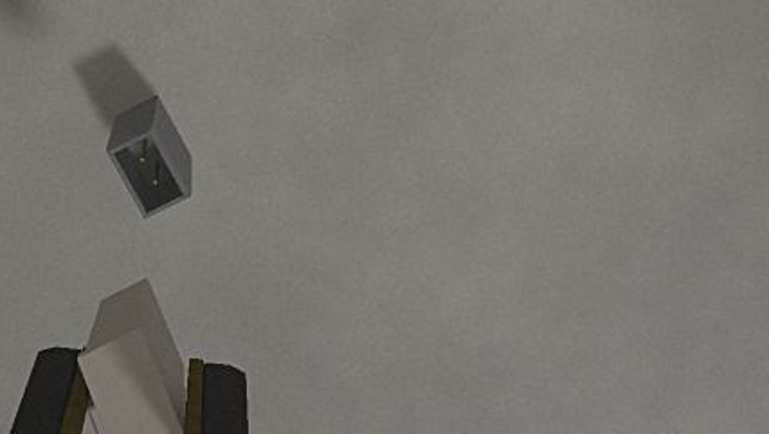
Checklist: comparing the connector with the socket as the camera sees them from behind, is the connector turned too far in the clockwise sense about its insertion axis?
Yes
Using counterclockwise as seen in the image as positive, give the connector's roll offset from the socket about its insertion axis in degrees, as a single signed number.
-3.2
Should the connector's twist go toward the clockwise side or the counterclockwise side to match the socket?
counterclockwise
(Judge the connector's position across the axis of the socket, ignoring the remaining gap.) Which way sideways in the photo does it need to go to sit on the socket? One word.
left
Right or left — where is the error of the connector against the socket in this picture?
Right
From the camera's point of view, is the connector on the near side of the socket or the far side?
The far side.
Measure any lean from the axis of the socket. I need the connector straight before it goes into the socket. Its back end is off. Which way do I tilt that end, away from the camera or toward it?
Away from the camera.
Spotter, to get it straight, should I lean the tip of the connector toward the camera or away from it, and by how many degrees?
Toward the camera, 19.6°
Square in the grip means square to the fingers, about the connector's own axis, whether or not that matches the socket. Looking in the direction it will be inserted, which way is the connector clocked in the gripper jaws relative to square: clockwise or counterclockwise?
Counterclockwise
